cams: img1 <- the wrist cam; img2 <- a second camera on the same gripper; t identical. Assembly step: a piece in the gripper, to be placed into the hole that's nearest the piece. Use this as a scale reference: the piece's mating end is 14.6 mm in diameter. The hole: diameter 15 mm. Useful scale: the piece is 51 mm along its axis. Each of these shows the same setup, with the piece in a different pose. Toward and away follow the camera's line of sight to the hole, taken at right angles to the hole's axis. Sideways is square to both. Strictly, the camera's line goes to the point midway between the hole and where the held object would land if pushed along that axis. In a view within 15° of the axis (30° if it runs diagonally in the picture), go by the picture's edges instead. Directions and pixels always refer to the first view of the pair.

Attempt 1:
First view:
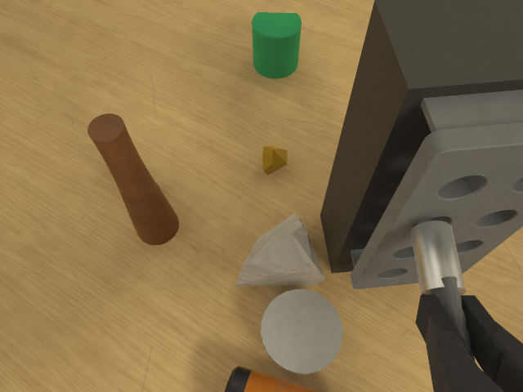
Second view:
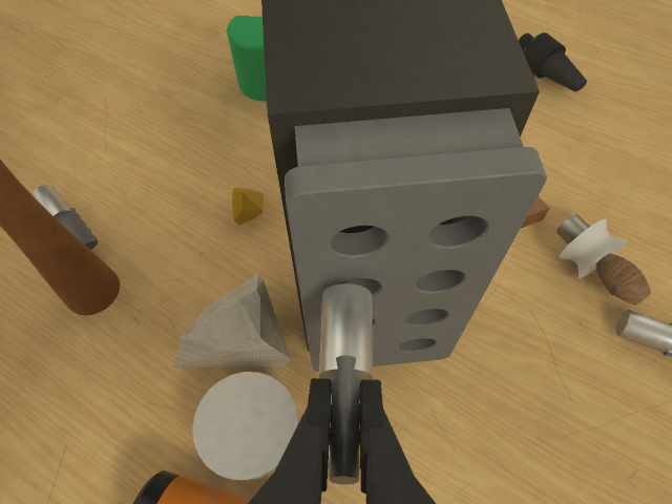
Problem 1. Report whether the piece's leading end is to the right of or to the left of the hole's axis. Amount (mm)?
0.7 mm left
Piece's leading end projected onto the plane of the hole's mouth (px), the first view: [427, 221]
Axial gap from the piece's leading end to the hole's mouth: 3.3 mm

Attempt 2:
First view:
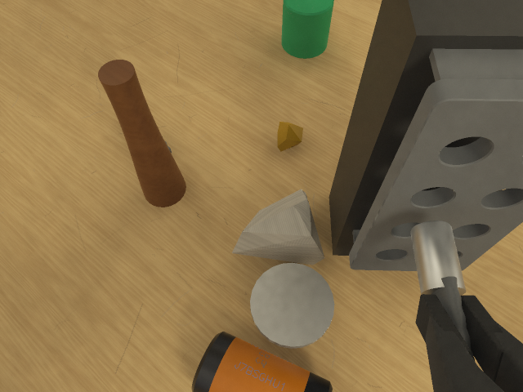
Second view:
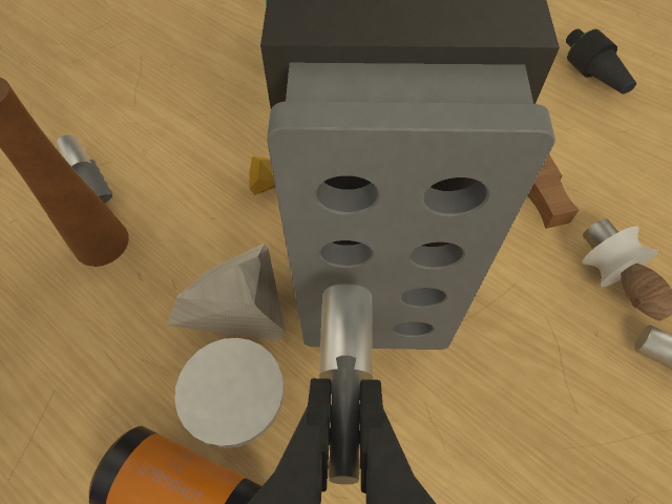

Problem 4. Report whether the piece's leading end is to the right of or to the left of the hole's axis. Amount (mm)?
2.9 mm left

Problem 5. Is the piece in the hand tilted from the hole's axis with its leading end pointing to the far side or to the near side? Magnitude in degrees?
0.0°
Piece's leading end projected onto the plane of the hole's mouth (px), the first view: [426, 208]
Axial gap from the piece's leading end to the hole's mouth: 8.7 mm
